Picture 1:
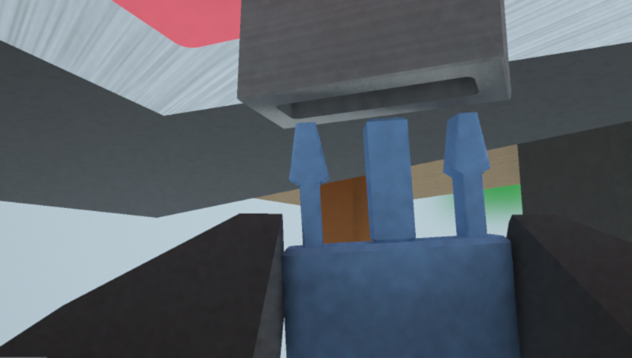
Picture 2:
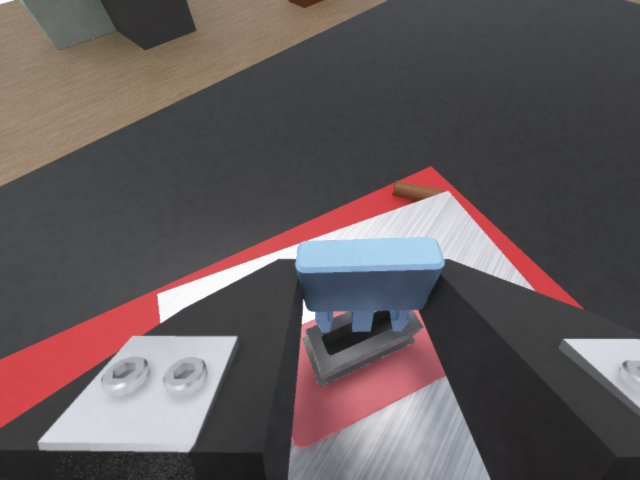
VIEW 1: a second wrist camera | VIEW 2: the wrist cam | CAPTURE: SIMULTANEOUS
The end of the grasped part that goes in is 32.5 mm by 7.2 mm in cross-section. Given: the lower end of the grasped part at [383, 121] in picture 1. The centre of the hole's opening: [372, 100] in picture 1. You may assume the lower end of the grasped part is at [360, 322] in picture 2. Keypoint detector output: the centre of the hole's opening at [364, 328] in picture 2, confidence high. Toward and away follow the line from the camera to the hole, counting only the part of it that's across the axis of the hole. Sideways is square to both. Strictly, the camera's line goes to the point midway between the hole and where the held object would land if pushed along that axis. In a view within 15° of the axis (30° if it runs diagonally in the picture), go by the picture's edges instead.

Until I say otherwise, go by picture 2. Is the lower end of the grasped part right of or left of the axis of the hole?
Left
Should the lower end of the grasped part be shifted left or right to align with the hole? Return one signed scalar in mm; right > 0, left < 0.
2
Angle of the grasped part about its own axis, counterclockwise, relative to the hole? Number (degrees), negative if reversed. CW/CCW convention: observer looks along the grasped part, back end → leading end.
-23
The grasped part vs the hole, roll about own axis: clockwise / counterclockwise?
Clockwise
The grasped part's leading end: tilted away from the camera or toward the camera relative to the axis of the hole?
Toward
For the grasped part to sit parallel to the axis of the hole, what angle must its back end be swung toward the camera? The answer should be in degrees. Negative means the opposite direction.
5
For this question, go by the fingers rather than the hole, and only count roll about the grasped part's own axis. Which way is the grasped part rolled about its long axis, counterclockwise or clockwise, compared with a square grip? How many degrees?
0 degrees
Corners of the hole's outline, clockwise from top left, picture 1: [273, 105], [473, 75], [479, 94], [293, 119]
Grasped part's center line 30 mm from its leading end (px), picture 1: [396, 303]
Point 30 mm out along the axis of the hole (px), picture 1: [375, 285]
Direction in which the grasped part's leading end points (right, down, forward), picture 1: [-0.06, -1.00, 0.07]
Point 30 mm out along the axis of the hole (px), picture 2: [378, 302]
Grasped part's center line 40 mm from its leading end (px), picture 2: [367, 260]
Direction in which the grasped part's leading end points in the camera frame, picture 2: [0.07, 0.64, 0.77]
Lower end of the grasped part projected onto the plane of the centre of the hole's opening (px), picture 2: [359, 324]
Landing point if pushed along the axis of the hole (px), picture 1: [383, 103]
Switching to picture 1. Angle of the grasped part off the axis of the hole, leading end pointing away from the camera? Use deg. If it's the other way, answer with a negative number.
-9
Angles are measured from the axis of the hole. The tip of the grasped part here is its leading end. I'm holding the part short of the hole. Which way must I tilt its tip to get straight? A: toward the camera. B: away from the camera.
B
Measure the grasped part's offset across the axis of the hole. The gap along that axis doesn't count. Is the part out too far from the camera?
Yes
